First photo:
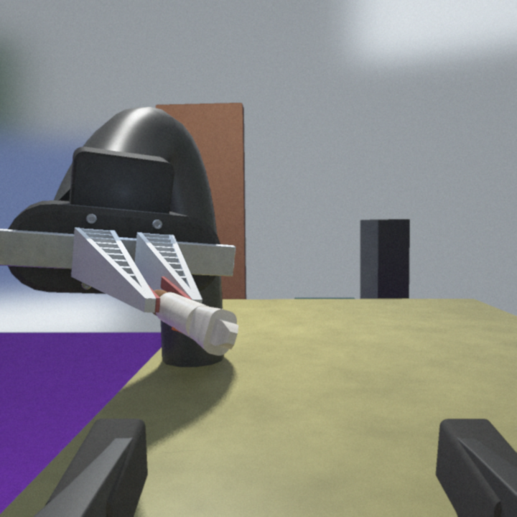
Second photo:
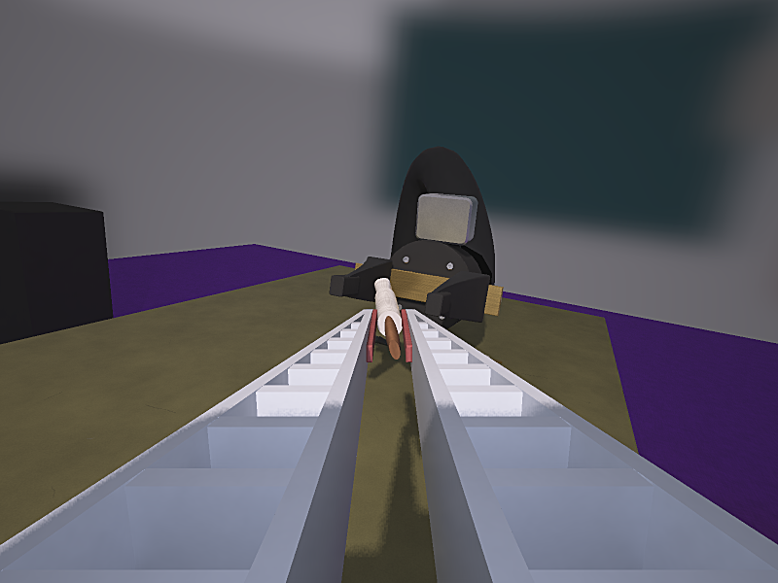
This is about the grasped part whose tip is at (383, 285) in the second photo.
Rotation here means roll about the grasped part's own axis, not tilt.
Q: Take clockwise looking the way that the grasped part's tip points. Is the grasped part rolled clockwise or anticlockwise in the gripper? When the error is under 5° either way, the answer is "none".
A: Anticlockwise
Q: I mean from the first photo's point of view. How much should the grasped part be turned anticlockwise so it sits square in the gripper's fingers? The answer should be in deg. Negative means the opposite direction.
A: 14
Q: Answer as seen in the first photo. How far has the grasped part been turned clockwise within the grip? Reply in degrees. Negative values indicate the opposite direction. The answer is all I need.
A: 14
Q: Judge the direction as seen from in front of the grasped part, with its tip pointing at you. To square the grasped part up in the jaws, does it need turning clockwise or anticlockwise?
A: Anticlockwise
